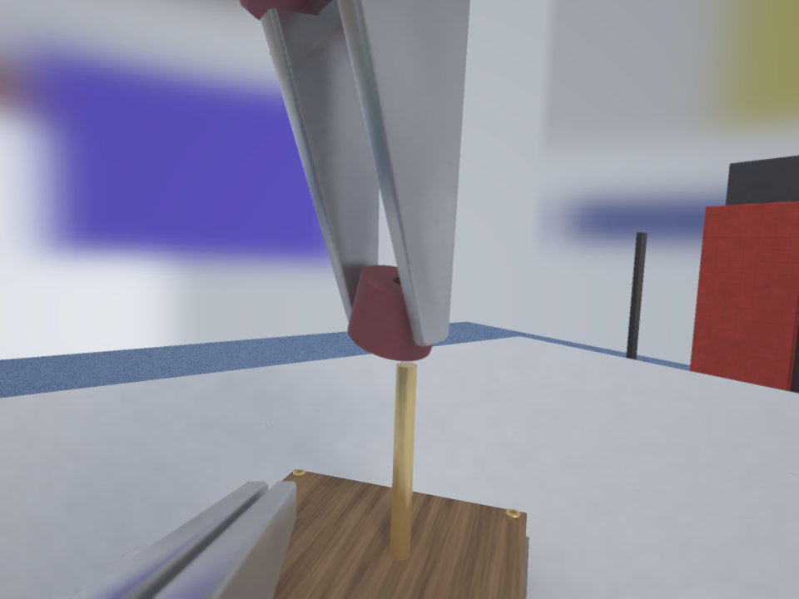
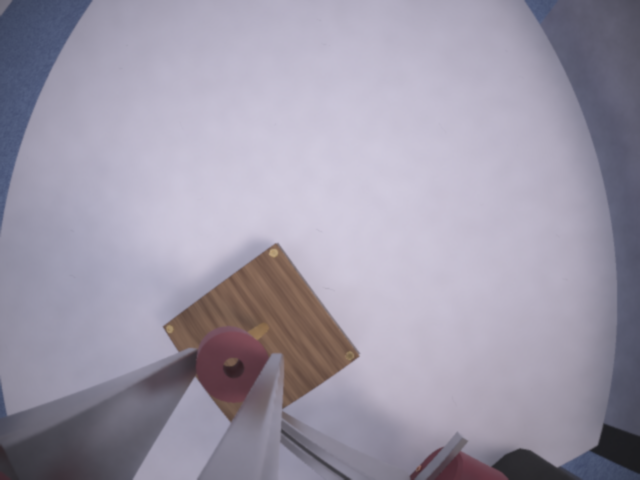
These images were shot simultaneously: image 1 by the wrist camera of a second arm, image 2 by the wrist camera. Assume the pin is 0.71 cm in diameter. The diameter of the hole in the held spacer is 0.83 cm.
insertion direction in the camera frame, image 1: [-0.03, 0.99, 0.10]
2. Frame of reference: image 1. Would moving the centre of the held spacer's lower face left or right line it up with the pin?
right
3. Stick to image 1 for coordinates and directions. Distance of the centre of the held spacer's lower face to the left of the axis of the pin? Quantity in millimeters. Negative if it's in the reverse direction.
6.1
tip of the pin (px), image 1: [406, 364]
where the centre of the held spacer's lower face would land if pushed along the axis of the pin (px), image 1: [388, 363]
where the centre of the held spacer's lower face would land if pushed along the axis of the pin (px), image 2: [233, 353]
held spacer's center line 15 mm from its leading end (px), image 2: [232, 364]
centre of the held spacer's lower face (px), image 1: [389, 338]
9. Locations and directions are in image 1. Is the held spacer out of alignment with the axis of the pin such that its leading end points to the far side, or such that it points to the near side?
far side
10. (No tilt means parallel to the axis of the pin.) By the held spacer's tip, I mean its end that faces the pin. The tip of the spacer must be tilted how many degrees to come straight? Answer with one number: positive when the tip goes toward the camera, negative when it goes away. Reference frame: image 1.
+15.8°
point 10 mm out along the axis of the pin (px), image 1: [407, 335]
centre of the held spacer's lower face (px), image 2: [229, 357]
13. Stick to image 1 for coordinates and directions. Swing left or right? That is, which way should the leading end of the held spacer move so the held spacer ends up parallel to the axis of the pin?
right
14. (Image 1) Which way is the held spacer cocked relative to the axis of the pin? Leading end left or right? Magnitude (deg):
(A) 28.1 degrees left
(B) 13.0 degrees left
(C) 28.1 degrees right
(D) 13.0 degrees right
B
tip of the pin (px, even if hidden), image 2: [241, 344]
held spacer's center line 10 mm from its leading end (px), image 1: [396, 312]
